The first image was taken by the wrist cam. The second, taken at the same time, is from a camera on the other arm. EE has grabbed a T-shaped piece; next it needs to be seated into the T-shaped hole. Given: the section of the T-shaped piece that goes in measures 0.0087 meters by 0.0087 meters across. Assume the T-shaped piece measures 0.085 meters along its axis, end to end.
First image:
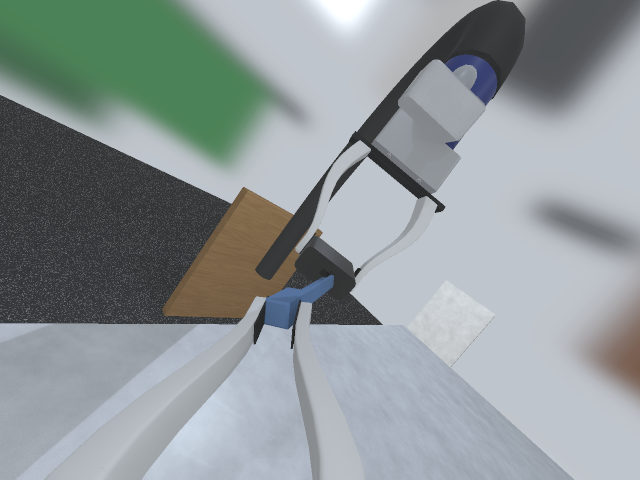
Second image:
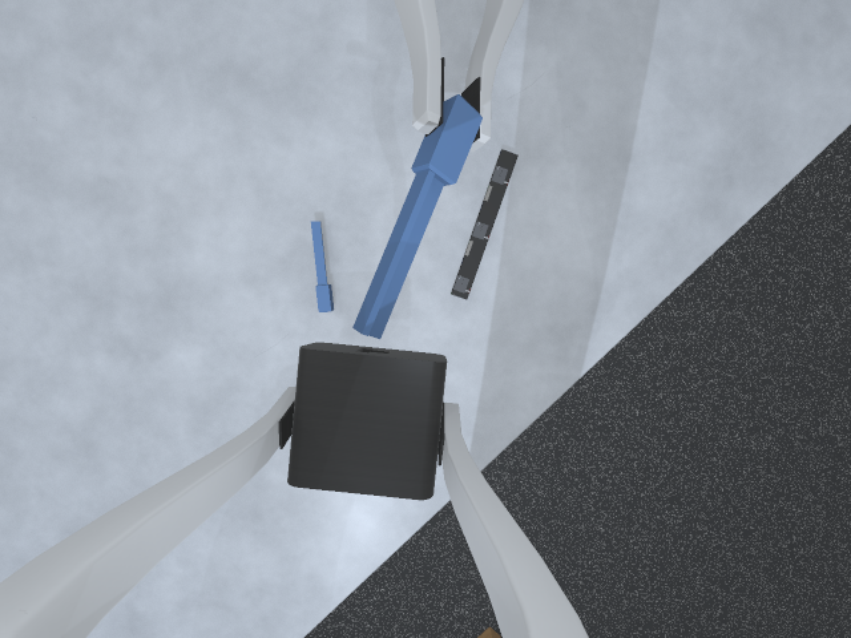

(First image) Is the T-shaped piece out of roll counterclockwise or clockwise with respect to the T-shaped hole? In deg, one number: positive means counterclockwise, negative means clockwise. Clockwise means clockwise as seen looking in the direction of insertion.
34.8
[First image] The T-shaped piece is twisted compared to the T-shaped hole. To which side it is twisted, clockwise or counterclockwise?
Counterclockwise
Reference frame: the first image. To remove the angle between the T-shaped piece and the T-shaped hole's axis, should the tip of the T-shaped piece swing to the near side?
yes
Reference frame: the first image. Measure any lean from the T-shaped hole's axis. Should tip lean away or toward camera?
toward
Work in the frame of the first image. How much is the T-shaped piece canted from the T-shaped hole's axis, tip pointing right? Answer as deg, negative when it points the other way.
14.8
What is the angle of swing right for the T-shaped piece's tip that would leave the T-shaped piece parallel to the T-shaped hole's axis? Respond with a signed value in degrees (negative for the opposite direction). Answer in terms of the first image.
-14.8
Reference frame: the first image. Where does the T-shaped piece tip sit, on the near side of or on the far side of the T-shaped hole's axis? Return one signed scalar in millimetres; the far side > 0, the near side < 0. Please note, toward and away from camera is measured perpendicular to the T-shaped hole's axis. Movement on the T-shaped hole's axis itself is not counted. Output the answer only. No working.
2
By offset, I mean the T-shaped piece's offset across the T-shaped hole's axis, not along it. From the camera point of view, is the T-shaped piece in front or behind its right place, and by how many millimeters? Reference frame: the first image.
Behind, 2 mm
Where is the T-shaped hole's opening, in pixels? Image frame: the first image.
(326, 274)
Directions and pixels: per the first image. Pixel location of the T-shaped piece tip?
(328, 280)
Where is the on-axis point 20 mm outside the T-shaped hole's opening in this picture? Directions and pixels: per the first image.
(324, 284)
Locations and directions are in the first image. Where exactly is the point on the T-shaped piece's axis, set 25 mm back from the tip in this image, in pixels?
(317, 286)
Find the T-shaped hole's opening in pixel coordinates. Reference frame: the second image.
(374, 351)
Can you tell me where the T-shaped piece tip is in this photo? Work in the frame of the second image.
(367, 334)
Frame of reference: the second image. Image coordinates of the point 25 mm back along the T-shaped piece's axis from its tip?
(395, 268)
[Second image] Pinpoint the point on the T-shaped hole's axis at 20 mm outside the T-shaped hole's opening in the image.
(379, 293)
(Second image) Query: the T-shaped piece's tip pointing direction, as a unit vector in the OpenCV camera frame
[-0.38, 0.92, 0.00]
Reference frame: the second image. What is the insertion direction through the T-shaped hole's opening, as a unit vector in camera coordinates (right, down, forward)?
[-0.10, 0.99, 0.02]
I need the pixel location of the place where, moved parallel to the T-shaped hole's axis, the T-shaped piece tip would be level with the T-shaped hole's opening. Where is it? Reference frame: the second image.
(366, 350)
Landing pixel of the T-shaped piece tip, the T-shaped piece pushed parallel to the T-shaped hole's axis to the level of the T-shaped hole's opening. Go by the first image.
(328, 277)
